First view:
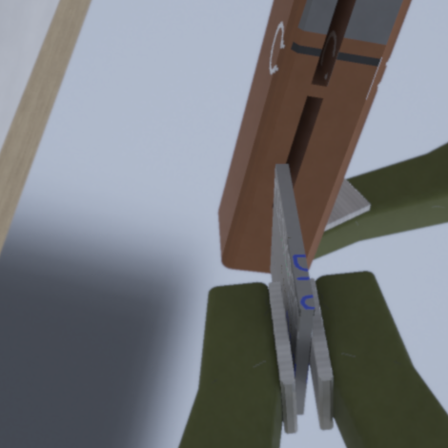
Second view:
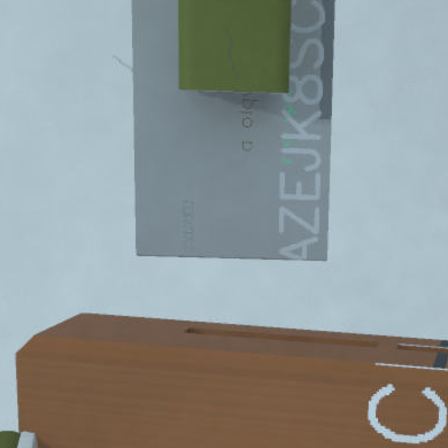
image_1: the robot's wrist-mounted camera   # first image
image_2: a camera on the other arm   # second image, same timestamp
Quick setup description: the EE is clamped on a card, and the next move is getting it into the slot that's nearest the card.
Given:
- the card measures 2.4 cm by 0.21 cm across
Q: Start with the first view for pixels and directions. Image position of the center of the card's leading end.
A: [278, 218]
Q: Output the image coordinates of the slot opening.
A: [296, 156]
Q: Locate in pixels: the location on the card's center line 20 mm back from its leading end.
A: [292, 304]
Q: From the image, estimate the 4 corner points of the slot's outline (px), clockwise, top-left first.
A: [307, 95], [323, 98], [286, 210], [271, 208]
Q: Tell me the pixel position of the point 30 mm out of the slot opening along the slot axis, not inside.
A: [319, 276]
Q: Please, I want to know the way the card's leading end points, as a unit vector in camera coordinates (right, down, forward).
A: [-0.07, -0.65, 0.75]
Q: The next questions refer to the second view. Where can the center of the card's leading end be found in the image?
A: [232, 257]
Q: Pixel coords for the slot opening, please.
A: [280, 337]
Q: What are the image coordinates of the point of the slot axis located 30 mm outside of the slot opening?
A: [285, 90]
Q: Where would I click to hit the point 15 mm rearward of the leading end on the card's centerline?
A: [233, 136]
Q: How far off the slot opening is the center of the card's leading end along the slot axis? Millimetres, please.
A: 9 mm
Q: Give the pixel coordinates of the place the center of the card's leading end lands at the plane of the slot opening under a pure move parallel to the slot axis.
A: [231, 329]
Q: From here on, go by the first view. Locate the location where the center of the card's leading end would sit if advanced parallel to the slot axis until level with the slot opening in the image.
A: [273, 185]
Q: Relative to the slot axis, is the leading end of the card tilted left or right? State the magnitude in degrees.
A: 0°
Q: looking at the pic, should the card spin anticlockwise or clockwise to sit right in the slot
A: clockwise
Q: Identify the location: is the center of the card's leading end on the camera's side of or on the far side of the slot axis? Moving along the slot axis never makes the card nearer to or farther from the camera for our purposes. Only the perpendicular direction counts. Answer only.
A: far side
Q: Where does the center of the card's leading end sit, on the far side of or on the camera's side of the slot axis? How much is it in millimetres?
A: far side, 6 mm
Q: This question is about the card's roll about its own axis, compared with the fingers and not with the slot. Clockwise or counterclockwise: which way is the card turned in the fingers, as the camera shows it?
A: clockwise
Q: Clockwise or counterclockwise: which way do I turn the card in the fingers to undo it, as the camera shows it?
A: counterclockwise
